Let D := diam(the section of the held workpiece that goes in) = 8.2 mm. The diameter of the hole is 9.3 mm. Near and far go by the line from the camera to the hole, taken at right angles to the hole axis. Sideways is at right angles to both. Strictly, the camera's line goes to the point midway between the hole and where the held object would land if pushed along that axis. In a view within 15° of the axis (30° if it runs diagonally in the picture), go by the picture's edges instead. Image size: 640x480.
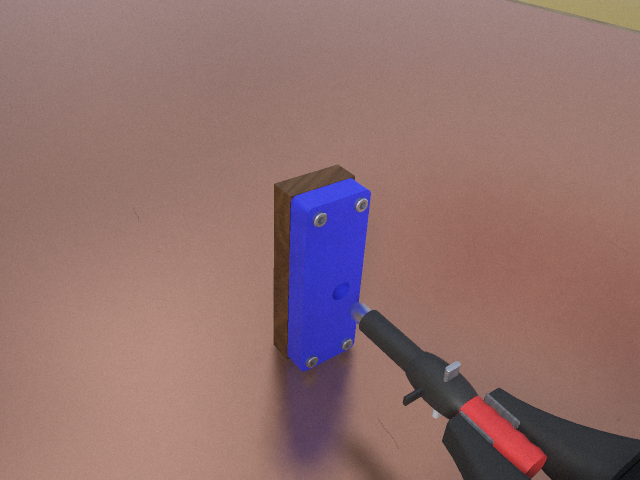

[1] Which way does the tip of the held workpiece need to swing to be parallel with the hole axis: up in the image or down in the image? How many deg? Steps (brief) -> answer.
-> Tip at (354, 307)
50 mm back along its center line: (440, 385)
If it were straight, that would be at (440, 385)
The difference has a component of 0.0 px down in the image
At about 2.76 px/mm, that's 0.0 / 2.76 = 0.0 mm
Its rear end leans asin(0.0 / 50) = 0° that way
=> 0 degrees
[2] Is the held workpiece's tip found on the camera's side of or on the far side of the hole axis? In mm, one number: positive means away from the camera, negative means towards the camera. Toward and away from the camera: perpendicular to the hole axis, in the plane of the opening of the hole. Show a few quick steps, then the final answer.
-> Tip at (354, 307), hole at (341, 291)
Gap along the axis ≈ 13.3 mm
Pushed straight in, it lands at (335, 290)
Its miss has a component of 5.0 px towards the camera
Scale that way ≈ 1.35 px/mm
Offset = 5.0 / 1.35 = 3.7 mm
=> -3.7
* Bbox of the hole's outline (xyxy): [332, 282, 349, 300]
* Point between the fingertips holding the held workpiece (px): (469, 413)
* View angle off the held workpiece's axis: 56 degrees
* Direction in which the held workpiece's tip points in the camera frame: [-0.59, -0.49, 0.64]
